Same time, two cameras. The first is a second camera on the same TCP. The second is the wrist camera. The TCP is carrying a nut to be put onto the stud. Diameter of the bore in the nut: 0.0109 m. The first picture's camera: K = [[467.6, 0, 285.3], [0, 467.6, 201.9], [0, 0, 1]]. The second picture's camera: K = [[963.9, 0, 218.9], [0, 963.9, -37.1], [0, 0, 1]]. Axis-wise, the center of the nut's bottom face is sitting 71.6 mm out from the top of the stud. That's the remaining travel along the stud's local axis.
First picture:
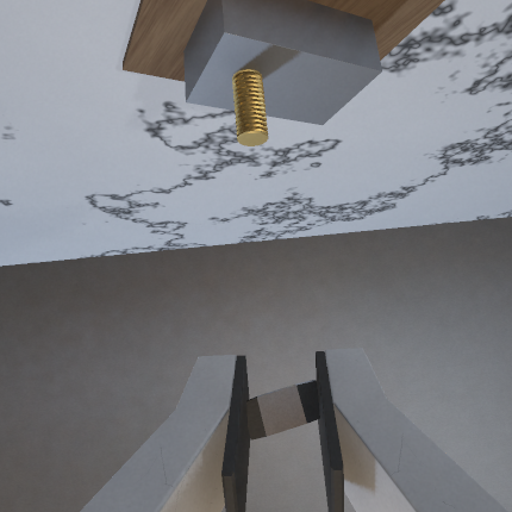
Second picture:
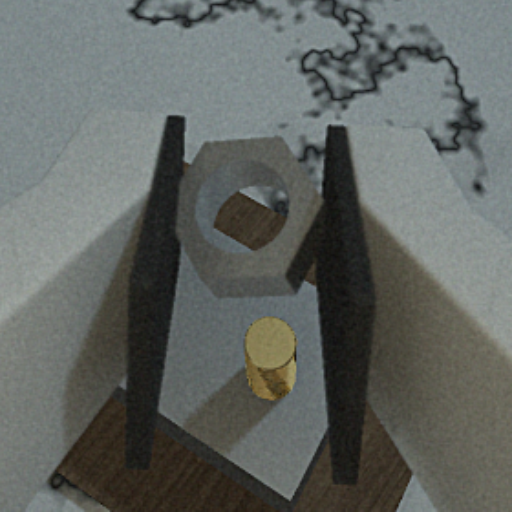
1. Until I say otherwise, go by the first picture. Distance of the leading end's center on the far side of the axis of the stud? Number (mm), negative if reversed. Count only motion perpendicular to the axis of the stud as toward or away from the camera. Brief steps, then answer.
The first picture: leading end at (279, 390), stud at (253, 139)
The second picture: leading end at (256, 229), stud at (270, 342)
Let g be the gap along the axis, d the offset away from the first picture's camera, and s the offset to the right in the first picture
s ≈ 0.7 mm
In the first picture it looks 60.4 mm out along the axis: 0.89 g + 0.46 d = 60.4
In the second picture it looks 12.7 mm out along the axis: 0.28 g + 0.96 d + 0.08 s = 12.7
Solving: g = 71.9 mm, d = -7.8 mm
Answer: -7.8
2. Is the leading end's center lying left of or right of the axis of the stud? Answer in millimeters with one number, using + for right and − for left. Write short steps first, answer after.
Leading end at (279, 390), stud at (253, 139)
Gap along the axis ≈ 71.6 mm
Pushed straight on, it lands at (254, 127)
Its miss has a component of 2.5 px right
Scale that way ≈ 3.35 px/mm
Offset = 2.5 / 3.35 = 0.7 mm
Answer: +0.7
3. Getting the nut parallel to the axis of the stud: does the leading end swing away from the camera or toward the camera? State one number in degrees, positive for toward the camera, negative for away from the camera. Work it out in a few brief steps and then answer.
Leading end at (279, 390)
10 mm back along its center line: (290, 435)
If it were straight, that would be at (283, 436)
The difference has a component of 0.5 px toward the camera
At about 0.6 px/mm, that's 0.5 / 0.6 = 0.8 mm
Its rear end leans asin(0.8 / 10) = 5° that way, so its leading end points away from the camera
Answer: +5
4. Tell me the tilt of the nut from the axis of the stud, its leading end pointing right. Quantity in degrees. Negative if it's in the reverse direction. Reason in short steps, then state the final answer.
Leading end at (279, 390)
10 mm back along its center line: (290, 435)
If it were straight, that would be at (283, 436)
The difference has a component of 7.5 px right
At about 4.28 px/mm, that's 7.5 / 4.28 = 1.8 mm
Its rear end leans asin(1.8 / 10) = 10° that way, so its leading end points left
Answer: -10
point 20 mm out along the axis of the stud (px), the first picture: (258, 200)
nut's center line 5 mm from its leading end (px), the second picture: (248, 215)
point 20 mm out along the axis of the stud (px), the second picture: (269, 307)
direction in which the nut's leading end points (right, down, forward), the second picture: [0.23, 0.54, 0.81]
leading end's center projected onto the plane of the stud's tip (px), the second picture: (263, 385)
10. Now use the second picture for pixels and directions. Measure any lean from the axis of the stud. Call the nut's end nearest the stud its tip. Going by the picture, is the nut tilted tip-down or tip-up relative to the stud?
tip-up
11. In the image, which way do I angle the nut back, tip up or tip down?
Tip down
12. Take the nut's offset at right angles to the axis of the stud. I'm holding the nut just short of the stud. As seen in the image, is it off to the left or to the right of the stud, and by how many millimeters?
To the left, 1.4 mm
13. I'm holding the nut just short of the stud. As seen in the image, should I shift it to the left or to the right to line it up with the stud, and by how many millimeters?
To the right, 1.4 mm
